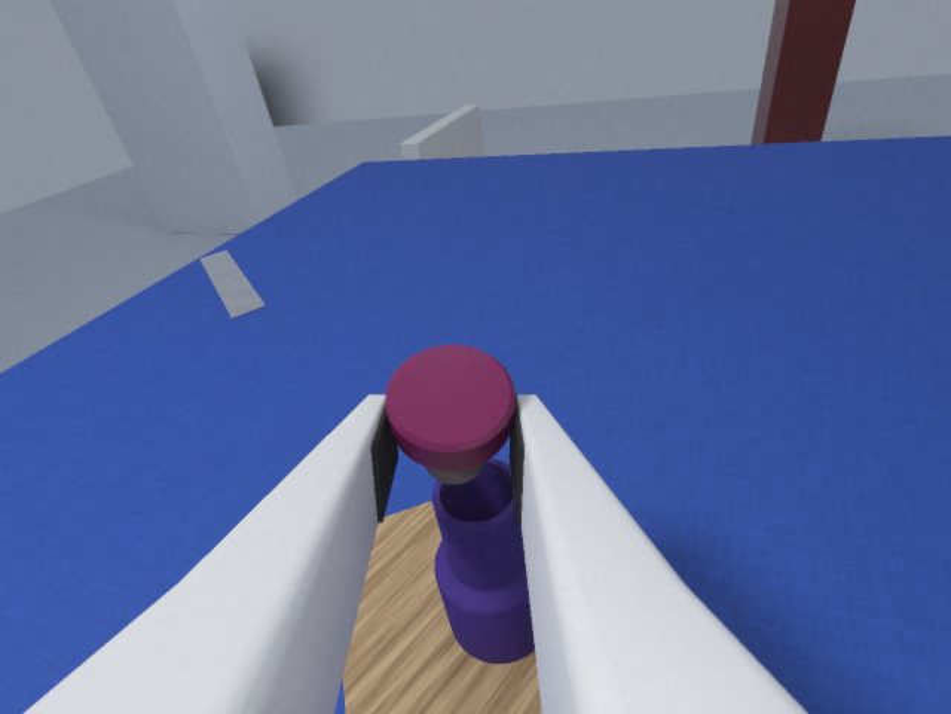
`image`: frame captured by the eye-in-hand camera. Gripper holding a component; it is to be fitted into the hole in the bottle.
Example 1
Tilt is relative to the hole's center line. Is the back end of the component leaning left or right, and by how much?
Right, 4.4°

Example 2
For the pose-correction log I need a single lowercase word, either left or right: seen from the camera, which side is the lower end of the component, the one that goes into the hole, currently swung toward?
left

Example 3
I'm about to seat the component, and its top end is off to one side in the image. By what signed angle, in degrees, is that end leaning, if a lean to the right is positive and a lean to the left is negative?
4.4°

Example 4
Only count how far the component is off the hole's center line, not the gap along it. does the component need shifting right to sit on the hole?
yes

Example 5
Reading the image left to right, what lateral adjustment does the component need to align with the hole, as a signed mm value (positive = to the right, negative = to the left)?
+3.4 mm

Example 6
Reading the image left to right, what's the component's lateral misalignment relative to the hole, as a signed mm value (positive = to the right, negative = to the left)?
-3.4 mm

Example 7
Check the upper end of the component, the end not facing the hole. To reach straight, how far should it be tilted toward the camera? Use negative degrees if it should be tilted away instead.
-17.0°
